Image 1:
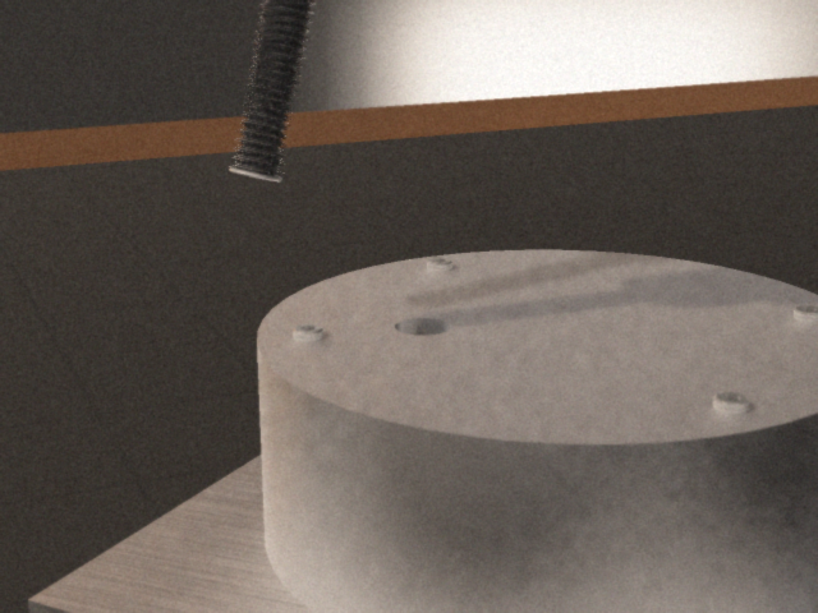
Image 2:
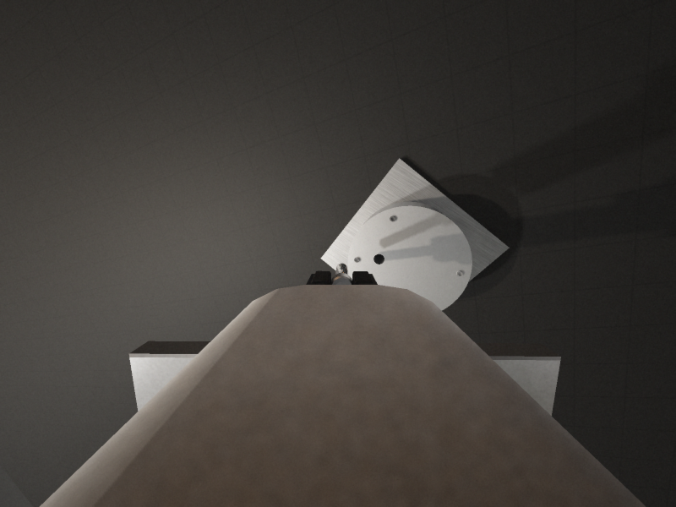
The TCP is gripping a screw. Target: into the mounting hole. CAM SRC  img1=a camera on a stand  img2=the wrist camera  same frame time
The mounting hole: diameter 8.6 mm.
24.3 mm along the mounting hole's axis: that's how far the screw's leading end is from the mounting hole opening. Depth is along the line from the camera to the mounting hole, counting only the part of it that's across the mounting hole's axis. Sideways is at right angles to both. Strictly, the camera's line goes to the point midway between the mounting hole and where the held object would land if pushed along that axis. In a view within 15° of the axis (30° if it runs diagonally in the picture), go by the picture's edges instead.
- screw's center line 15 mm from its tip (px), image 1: [274, 73]
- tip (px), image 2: [341, 268]
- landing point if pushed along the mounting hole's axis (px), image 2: [348, 257]
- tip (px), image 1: [255, 176]
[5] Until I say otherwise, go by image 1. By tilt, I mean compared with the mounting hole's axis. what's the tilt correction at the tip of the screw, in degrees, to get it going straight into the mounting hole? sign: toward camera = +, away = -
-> -10°
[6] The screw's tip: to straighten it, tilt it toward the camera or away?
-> Away, by 10°.
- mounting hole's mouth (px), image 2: [379, 259]
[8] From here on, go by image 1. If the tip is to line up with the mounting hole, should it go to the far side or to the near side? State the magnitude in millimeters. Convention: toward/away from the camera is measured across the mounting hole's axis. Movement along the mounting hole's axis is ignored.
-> far side, 3.4 mm
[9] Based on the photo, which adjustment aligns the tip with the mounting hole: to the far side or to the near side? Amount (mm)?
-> far side, 3.4 mm
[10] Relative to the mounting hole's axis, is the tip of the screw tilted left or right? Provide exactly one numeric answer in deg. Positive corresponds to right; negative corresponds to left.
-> -12
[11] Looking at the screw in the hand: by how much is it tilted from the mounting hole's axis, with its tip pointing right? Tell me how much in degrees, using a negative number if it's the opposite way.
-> -12
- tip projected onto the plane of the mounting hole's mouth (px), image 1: [261, 337]
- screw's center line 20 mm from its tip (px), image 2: [341, 275]
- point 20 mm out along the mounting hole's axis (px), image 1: [422, 197]
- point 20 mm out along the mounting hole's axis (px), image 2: [376, 268]
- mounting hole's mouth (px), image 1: [423, 326]
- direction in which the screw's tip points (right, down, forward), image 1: [-0.20, 0.97, 0.11]
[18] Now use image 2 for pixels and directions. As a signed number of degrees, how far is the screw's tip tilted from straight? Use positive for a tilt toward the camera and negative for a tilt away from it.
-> -13°
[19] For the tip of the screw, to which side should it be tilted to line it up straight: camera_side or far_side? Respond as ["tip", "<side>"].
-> ["tip", "camera_side"]
